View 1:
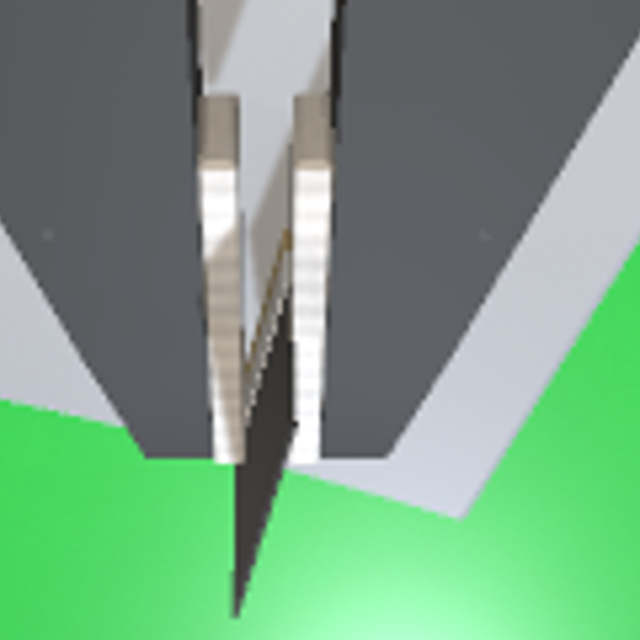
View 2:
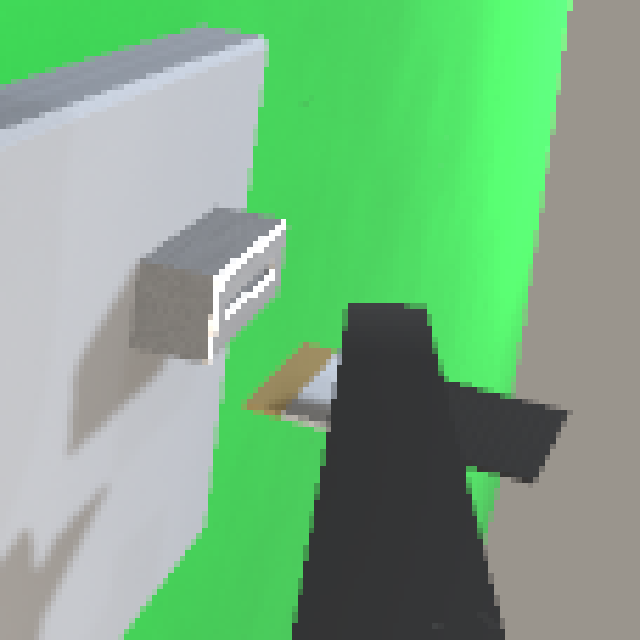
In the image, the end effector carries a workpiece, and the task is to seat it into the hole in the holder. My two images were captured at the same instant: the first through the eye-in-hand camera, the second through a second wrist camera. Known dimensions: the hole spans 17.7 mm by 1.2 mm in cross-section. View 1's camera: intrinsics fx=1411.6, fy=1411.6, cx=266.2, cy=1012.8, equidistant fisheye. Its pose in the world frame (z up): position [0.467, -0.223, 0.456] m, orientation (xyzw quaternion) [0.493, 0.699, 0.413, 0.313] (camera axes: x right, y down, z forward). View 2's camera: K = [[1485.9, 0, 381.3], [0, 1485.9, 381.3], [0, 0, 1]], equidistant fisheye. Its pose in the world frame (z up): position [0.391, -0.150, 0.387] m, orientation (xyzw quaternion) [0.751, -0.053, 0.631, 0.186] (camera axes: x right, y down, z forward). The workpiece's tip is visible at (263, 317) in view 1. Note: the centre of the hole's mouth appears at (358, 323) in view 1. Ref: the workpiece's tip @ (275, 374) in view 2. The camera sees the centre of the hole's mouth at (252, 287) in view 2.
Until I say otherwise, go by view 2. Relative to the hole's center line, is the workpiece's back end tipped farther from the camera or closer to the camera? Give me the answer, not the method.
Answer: Closer
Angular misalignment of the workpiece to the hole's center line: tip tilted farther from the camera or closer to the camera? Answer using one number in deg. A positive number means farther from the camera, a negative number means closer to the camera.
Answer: +5
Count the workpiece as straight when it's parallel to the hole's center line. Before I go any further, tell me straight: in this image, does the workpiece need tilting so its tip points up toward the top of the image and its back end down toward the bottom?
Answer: No
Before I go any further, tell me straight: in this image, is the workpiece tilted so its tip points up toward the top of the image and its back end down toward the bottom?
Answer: Yes
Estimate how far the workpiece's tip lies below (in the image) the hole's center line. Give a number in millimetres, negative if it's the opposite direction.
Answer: +8
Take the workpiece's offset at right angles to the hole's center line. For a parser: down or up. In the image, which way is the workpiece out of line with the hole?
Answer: down
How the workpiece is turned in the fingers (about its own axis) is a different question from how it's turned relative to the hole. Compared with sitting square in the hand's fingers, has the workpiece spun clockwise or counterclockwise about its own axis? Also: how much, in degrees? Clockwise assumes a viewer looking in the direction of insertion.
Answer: 14° clockwise
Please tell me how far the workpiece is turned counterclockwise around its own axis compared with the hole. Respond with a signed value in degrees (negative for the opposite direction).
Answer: +5
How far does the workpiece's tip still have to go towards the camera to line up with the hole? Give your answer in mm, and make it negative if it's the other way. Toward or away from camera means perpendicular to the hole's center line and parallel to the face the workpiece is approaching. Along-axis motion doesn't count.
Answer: +3
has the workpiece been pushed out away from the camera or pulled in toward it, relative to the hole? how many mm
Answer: pushed out away from the camera, 3 mm
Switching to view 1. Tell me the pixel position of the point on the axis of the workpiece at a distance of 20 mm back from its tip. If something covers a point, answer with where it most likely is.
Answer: (262, 446)
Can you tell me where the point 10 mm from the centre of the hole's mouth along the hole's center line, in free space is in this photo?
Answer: (360, 390)
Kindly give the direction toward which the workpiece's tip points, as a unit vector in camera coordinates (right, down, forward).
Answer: [0.00, -0.84, 0.54]
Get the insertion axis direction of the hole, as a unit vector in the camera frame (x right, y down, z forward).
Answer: [0.03, -0.89, 0.46]
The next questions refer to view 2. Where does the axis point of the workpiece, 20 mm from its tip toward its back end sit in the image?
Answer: (457, 421)
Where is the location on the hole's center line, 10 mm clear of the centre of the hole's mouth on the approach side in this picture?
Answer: (345, 307)
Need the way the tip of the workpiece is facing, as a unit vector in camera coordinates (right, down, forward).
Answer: [-0.94, -0.24, 0.22]
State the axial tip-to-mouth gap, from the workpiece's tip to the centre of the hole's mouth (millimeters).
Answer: 4
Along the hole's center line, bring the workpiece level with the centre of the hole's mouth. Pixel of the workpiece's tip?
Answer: (241, 366)
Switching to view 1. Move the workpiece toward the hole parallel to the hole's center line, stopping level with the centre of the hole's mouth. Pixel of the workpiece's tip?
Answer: (264, 293)
